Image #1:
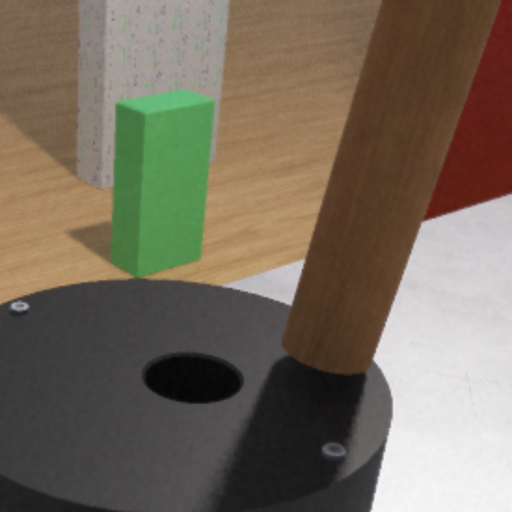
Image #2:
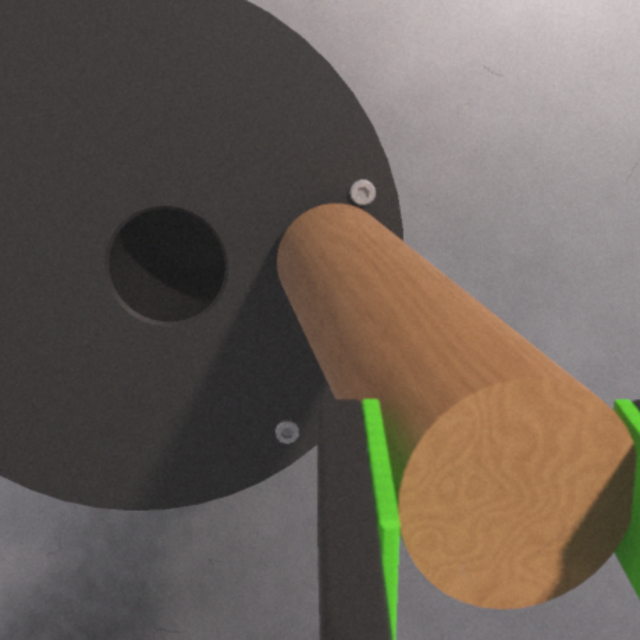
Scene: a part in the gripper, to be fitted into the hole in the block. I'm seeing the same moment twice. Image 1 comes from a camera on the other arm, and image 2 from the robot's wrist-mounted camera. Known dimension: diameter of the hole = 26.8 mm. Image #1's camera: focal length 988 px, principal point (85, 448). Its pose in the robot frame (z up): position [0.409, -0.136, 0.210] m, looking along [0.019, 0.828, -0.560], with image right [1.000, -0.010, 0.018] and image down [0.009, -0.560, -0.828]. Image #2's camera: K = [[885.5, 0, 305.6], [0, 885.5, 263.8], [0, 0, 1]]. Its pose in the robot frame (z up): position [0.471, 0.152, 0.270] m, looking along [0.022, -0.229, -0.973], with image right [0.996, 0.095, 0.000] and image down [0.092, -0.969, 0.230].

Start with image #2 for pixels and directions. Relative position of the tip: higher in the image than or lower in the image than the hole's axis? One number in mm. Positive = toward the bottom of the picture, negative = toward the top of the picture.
-2.7

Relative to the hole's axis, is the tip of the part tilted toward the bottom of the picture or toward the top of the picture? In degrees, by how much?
0 degrees

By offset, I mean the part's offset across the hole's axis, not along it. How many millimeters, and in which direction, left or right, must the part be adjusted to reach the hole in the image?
38.3 mm, left

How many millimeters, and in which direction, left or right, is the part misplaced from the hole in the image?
38.3 mm, right

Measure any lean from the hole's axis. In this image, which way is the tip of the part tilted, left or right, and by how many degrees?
Left, 8 degrees

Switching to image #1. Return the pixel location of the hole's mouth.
(192, 376)

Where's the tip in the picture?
(326, 351)

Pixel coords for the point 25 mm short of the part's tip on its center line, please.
(353, 268)

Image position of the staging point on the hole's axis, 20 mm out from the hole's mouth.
(198, 311)

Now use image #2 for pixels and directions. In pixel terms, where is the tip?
(334, 260)

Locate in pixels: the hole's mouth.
(166, 267)

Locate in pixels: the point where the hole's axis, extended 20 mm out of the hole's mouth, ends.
(151, 289)

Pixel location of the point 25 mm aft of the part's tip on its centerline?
(356, 288)

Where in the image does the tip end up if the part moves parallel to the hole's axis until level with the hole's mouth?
(333, 255)

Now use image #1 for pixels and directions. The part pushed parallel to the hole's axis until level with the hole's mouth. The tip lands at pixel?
(323, 367)
